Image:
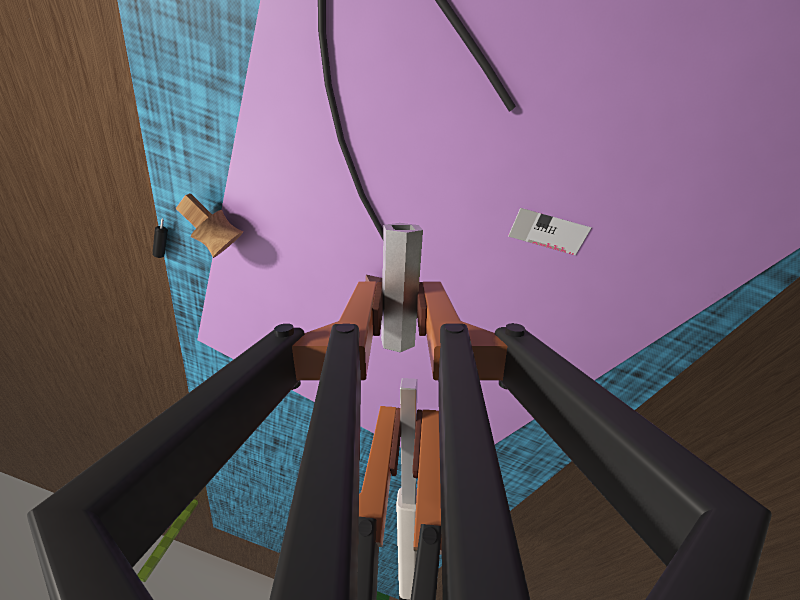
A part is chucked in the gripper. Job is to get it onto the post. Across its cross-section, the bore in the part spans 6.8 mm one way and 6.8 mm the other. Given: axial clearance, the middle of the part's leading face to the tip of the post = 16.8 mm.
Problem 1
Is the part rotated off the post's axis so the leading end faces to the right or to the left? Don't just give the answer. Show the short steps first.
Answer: Leading end at (397, 343)
30 mm back along its center line: (401, 266)
If it were straight, that would be at (396, 268)
The difference has a component of 4.9 px to the right
At about 3.01 px/mm, that's 4.9 / 3.01 = 1.6 mm
Its tail end leans asin(1.6 / 30) = 3° that way, so its leading end points to the left
Answer: left
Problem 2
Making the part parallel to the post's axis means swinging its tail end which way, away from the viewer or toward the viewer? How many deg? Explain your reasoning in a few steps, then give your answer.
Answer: If it were straight, the part would be seen about 54° from end-on
It's seen about 58° from end-on
Its tail end leans 58 - 54 = 4° away from the viewer, so its leading end points toward the viewer
Answer: toward, 4°
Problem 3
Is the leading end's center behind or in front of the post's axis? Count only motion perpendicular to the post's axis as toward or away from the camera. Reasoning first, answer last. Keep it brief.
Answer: Leading end at (397, 343), post at (408, 383)
Gap along the axis ≈ 16.8 mm
Pushed straight on, it lands at (398, 377)
Its miss has a component of 5.5 px away from the viewer
Scale that way ≈ 1.74 px/mm
Offset = 5.5 / 1.74 = 3.2 mm
Answer: behind
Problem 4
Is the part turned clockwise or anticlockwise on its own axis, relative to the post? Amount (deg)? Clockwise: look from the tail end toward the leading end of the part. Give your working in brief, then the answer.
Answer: Across its leading end, its midline runs from (382, 343) to (412, 342)
Matched to the post, that would run from (382, 341) to (413, 344)
So it's rolled about 16° anticlockwise
Answer: anticlockwise, 16°
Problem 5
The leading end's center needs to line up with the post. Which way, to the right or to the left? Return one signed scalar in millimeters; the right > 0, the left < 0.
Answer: 4.1
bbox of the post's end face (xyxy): [401, 377, 416, 388]
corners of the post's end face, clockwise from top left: (402, 377), (416, 378), (415, 388), (401, 387)
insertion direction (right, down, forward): [0.01, 0.88, 0.48]
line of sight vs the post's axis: 48°
